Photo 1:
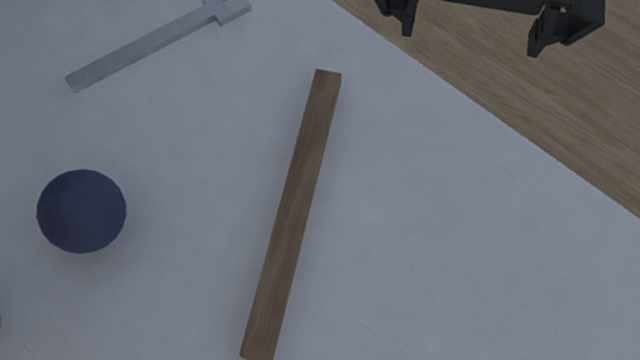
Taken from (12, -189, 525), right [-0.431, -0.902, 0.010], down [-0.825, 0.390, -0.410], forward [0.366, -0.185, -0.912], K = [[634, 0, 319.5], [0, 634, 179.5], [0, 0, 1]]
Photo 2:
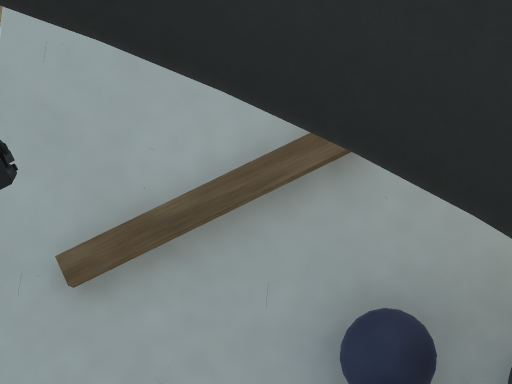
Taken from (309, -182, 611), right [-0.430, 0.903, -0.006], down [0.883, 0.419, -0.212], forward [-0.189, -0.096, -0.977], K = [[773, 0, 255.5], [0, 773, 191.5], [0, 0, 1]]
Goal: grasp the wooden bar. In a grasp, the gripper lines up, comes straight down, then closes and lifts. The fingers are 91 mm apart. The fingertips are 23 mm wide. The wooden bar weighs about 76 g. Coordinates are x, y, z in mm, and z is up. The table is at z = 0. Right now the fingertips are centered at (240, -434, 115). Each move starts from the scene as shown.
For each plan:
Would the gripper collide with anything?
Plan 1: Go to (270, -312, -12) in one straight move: Yes.
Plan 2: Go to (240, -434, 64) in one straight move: No.
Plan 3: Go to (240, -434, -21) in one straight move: Yes.
